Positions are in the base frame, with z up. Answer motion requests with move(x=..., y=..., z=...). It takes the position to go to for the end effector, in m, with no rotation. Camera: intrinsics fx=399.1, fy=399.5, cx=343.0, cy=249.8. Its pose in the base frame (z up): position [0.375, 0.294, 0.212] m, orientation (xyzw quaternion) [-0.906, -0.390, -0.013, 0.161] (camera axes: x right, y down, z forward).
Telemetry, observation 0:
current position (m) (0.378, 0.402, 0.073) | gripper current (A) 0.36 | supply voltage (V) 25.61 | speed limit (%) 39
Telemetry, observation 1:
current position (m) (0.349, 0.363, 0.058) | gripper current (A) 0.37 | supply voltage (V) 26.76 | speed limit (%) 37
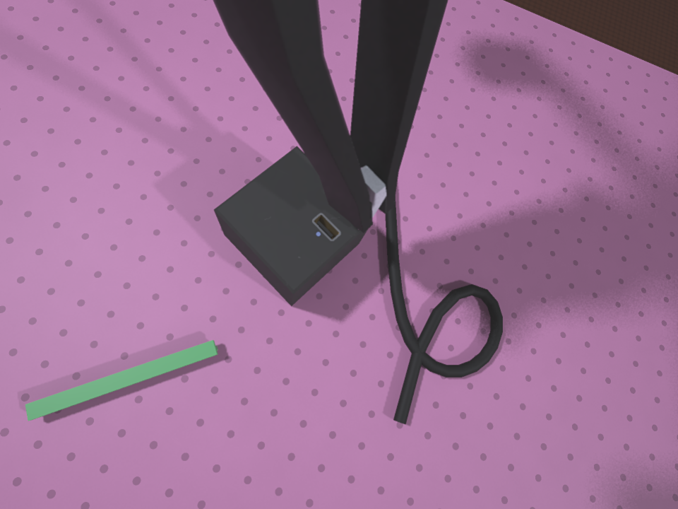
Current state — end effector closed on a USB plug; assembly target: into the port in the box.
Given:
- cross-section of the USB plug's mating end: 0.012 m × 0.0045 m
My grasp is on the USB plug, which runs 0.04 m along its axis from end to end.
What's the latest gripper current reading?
0.37 A

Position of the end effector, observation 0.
(0.378, 0.402, 0.073)
